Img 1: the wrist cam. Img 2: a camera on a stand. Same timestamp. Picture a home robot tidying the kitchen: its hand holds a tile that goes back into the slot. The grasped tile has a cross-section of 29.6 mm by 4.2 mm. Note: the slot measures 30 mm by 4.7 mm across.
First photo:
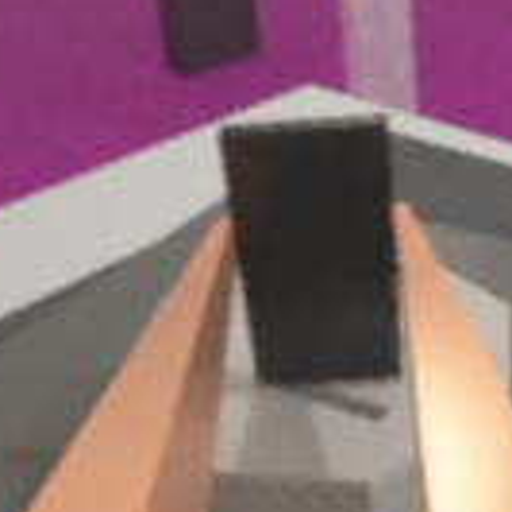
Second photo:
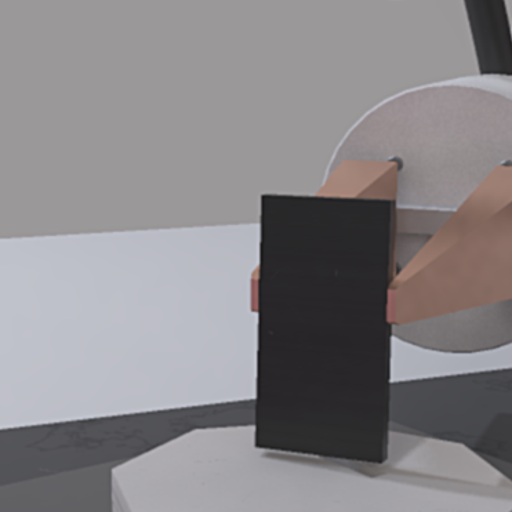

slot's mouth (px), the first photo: [320, 395]
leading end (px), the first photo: [330, 376]
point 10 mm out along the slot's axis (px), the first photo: [315, 354]
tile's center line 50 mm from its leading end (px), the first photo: [306, 160]
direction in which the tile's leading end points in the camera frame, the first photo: [0.09, 0.90, 0.43]
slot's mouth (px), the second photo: [333, 457]
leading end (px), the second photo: [320, 453]
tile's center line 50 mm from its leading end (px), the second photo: [326, 230]
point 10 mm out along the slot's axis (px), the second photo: [334, 414]
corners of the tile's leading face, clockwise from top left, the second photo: [254, 447], [261, 443], [387, 459], [382, 464]
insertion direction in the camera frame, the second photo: [0.01, 0.99, 0.14]
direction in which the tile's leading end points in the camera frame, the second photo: [-0.02, 1.00, 0.06]
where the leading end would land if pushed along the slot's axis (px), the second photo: [320, 461]
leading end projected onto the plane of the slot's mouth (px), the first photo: [330, 383]
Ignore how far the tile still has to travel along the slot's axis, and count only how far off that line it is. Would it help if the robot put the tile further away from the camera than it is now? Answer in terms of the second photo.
Yes
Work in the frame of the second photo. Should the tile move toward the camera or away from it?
away
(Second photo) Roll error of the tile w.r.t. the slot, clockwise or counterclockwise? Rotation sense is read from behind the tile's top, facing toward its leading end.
counterclockwise
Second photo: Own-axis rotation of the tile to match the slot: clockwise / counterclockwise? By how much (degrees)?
clockwise, 32°
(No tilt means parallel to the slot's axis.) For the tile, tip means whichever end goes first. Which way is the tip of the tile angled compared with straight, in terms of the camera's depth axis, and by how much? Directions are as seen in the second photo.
Toward the camera, 5°
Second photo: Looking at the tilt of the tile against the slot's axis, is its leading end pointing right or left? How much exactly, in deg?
left, 1°
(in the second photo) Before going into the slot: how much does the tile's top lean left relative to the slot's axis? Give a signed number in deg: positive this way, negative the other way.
-1
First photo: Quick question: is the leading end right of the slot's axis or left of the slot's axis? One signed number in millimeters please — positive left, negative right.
-2.3
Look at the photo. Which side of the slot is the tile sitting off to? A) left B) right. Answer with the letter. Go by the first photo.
B
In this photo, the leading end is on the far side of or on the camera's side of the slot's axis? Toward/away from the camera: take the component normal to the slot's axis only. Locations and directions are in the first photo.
far side
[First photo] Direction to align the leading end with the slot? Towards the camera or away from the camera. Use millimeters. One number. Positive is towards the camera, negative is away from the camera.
3.5
